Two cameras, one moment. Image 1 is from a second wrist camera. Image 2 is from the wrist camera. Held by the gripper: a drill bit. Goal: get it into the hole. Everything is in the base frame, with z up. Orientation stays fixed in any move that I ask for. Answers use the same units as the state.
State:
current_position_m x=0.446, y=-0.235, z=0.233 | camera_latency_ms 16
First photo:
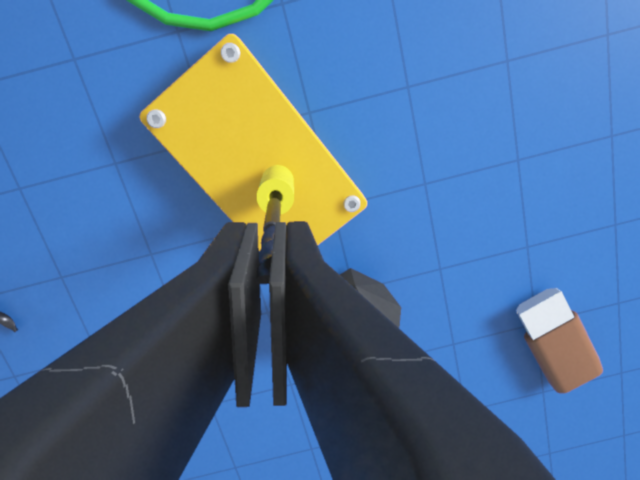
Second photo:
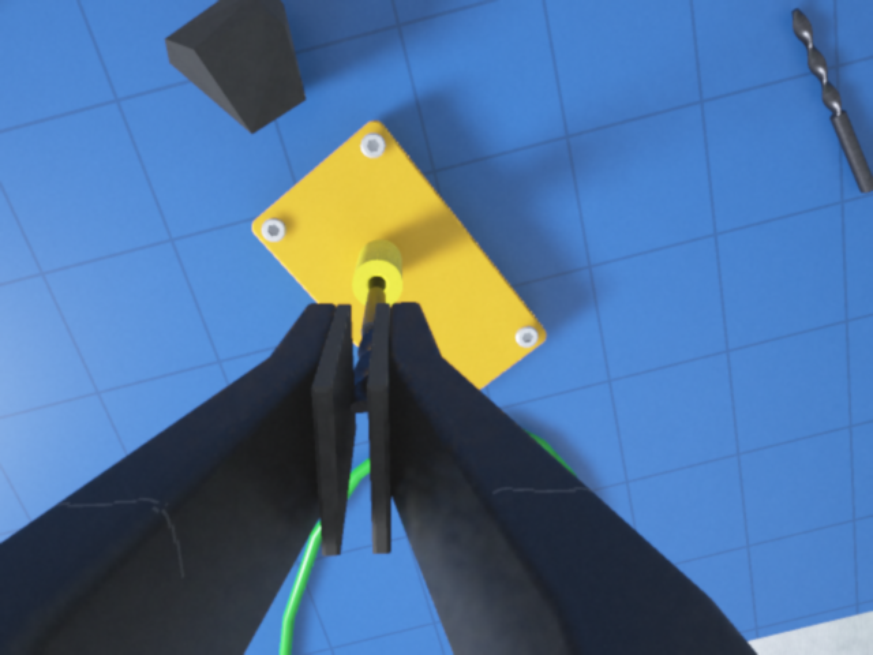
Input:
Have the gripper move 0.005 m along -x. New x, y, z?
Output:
x=0.441, y=-0.235, z=0.233

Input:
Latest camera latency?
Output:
16 ms
